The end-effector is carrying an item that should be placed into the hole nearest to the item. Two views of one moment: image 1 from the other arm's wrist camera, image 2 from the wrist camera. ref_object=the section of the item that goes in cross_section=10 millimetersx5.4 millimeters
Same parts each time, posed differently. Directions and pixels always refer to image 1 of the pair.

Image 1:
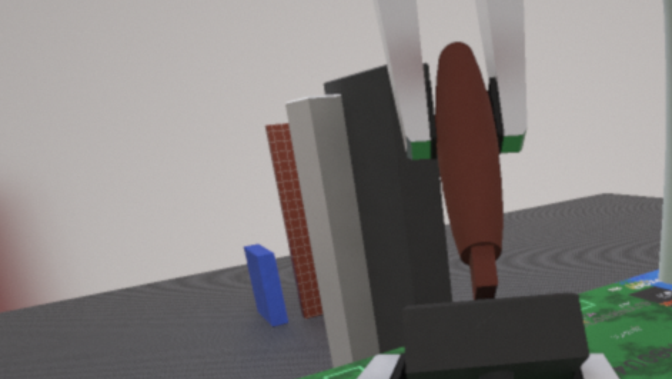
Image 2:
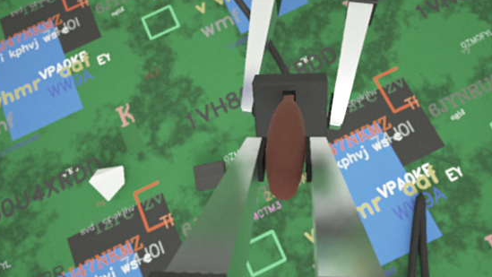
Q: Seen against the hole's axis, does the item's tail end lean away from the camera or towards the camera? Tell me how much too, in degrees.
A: 0.0°
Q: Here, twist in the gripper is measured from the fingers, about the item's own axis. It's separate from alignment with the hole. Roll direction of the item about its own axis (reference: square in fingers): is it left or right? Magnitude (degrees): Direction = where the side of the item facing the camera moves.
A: 0.0°
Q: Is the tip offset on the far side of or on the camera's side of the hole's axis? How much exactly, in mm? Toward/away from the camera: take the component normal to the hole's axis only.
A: 0 mm
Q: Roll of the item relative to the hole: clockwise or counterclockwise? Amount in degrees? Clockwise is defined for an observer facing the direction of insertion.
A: 0.0°
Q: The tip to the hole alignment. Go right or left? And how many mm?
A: 0 mm
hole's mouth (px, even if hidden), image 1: (488, 311)

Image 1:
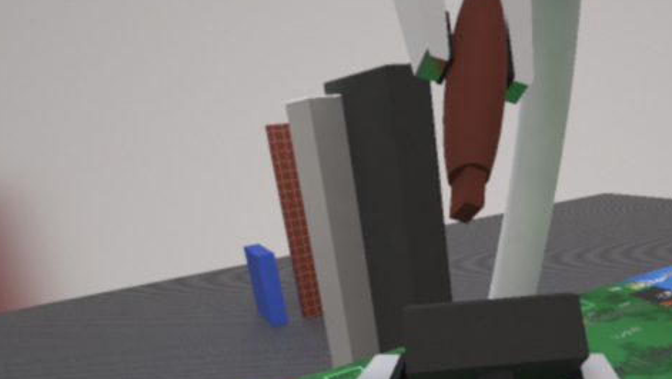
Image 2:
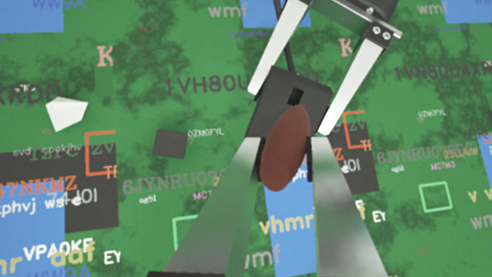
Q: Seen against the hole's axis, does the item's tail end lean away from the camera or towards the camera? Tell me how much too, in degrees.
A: 1.2° away
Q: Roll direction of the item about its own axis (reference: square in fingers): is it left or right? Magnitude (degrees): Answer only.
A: 0.1° left
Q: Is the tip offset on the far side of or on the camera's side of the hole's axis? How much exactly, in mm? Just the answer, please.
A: 1 mm to the camera's side
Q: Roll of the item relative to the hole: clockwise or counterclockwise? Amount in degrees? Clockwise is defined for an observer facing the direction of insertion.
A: 23.2° counterclockwise
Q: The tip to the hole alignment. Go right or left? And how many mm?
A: 2 mm right
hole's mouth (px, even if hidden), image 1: (488, 311)

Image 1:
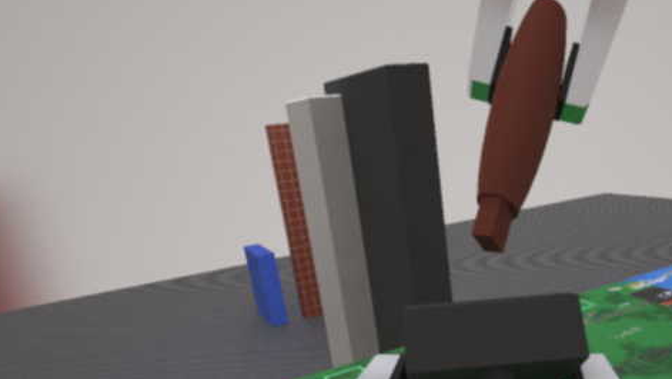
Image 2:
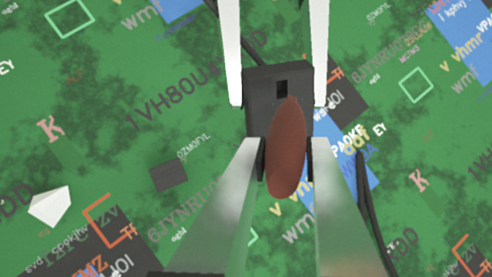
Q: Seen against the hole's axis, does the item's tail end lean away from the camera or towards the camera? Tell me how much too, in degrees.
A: 2.1° towards
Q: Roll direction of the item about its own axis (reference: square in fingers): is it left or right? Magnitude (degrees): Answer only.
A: 23.9° left
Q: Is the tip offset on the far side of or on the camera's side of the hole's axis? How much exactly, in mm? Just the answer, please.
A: 0 mm
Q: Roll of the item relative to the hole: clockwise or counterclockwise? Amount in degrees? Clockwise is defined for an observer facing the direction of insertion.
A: 23.9° clockwise
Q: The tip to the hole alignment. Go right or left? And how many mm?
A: 2 mm left
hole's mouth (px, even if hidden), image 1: (488, 311)
